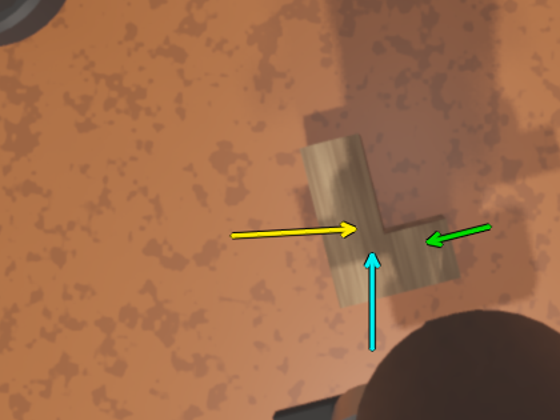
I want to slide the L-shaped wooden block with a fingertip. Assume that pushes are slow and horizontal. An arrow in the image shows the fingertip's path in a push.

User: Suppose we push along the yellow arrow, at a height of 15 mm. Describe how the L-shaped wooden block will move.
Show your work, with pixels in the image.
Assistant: The push goes from (232, 235) to (353, 228).
In the image, it goes mostly right.
The center of mass is at (370, 227).
The push's line passes through the center of mass.
Pushing right, through the center of mass, slides it with almost no turn.
Answer: It slides along with almost no turn.
